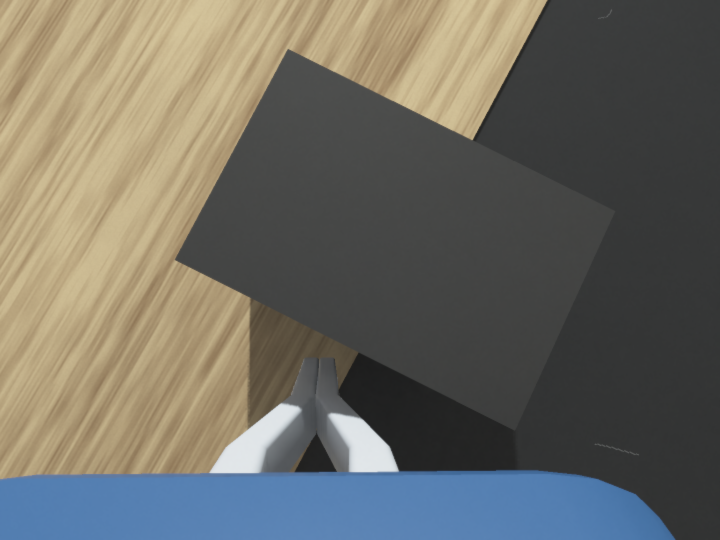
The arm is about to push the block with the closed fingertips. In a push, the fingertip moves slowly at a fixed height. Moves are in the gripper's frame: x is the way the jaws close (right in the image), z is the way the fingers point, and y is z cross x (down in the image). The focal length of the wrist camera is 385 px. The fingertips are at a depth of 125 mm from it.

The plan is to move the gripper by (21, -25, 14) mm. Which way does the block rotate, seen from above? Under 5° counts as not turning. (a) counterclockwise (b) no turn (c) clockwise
a

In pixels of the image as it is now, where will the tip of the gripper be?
(383, 289)

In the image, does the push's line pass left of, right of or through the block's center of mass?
Right of it

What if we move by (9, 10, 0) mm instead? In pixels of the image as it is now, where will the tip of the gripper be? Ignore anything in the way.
(348, 401)
